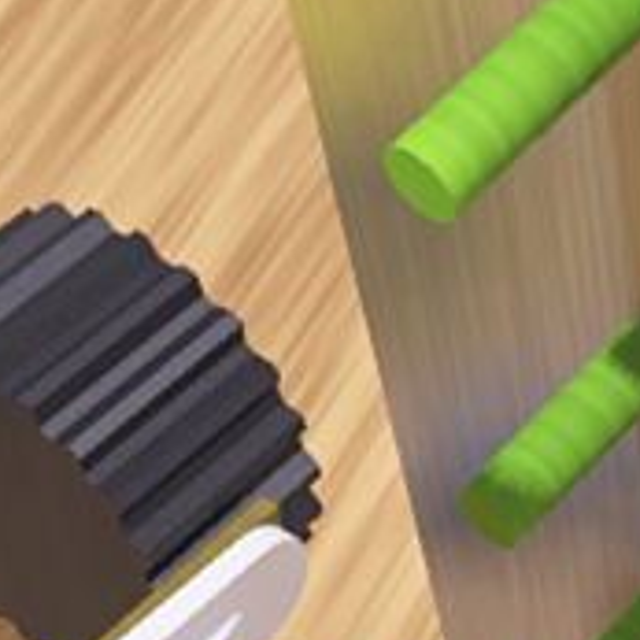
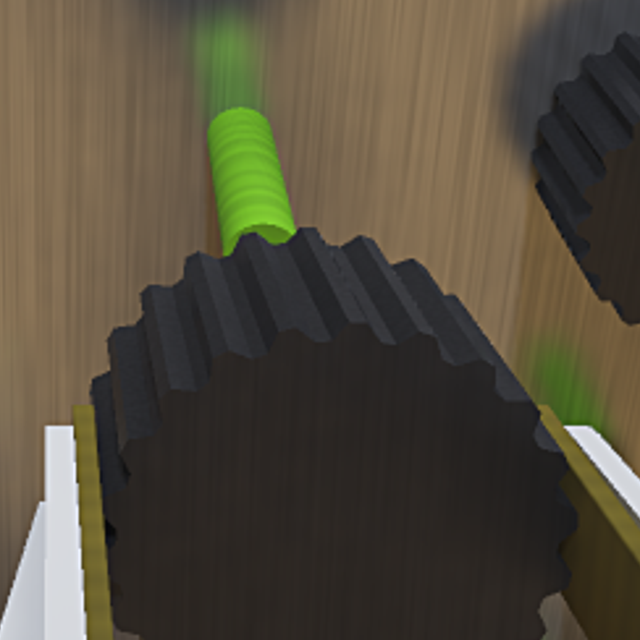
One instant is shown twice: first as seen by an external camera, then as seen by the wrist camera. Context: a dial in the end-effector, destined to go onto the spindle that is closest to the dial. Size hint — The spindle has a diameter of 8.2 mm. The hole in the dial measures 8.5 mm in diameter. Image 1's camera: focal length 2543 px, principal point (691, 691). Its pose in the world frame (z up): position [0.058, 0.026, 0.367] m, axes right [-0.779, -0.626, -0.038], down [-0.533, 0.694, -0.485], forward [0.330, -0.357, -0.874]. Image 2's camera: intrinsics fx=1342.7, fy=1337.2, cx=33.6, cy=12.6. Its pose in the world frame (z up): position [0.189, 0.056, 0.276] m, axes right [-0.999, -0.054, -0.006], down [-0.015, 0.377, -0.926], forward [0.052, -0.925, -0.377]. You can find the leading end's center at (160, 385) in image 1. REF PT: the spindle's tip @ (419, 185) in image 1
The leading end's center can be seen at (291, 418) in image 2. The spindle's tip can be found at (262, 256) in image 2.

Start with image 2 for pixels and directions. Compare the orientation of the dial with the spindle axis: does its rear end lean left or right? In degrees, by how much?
5° right

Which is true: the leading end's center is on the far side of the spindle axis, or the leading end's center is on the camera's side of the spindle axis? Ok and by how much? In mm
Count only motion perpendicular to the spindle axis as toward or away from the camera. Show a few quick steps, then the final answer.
Image 2: leading end at (291, 418), spindle at (262, 256)
Image 1: leading end at (160, 385), spindle at (419, 185)
Let g be the gap along the axis, d the offset away from image 2's camera, and s the offset to the right in image 2
s ≈ -0.1 mm
In image 2 it looks 13.6 mm out along the axis: 0.54 g + 0.84 d = 13.6
In image 1 it looks 26.5 mm out along the axis: 0.91 g + 0.29 d - 0.3 s = 26.5
Solving: g = 30.1 mm, d = -3.2 mm
Answer: 3.2 mm to the camera's side

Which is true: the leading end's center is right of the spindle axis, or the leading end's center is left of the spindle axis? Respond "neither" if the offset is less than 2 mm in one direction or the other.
neither

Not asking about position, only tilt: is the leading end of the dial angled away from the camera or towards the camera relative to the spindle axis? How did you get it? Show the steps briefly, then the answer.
Leading end at (291, 418)
10 mm back along its center line: (315, 484)
If it were straight, that would be at (307, 502)
The difference has a component of 15.1 px towards the camera
At about 10.18 px/mm, that's 15.1 / 10.18 = 1.5 mm
Its rear end leans asin(1.5 / 10) = 9° that way, so its leading end points away from the camera
Answer: Away
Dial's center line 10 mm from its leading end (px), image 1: (73, 457)
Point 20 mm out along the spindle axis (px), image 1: (260, 334)
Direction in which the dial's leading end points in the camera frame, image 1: [0.58, -0.63, 0.51]
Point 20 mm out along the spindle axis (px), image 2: (284, 374)
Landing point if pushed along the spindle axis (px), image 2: (256, 230)
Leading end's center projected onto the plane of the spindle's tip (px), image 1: (407, 156)
